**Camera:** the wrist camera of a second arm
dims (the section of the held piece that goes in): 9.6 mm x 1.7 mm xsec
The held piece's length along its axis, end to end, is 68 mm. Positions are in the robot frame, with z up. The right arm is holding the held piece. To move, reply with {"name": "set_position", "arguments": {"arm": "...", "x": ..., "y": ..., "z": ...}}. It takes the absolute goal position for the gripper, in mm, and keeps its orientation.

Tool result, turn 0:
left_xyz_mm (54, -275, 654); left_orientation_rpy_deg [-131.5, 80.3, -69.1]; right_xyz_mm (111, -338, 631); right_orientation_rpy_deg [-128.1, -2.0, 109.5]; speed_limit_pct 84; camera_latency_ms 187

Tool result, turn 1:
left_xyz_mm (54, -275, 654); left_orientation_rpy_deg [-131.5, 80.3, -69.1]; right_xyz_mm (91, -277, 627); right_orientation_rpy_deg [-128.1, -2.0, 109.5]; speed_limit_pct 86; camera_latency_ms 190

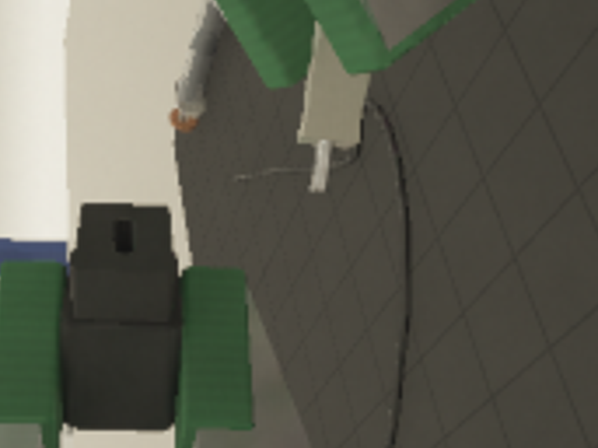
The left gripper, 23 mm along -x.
{"name": "set_position", "arguments": {"arm": "left", "x": 31, "y": -275, "z": 654}}
